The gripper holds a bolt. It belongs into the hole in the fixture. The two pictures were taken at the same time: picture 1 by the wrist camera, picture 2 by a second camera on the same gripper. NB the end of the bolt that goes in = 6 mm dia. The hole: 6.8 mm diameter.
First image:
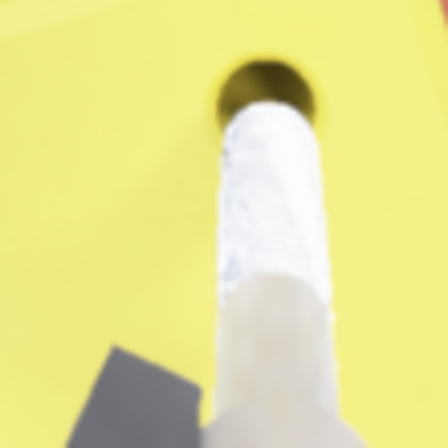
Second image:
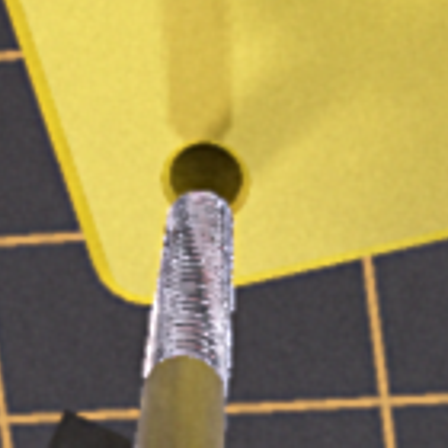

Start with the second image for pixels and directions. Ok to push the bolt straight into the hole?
Yes. It's lined up and straight, so guide it straight in.
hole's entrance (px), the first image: (266, 113)
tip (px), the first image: (269, 149)
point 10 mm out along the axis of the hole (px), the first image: (267, 173)
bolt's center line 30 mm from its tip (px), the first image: (276, 394)
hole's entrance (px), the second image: (205, 181)
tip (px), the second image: (200, 221)
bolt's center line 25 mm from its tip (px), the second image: (183, 408)
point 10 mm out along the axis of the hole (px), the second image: (200, 238)
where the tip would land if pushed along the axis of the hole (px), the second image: (204, 183)
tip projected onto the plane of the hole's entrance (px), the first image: (268, 109)
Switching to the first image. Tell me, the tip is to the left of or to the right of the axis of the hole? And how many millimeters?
right, 0.1 mm
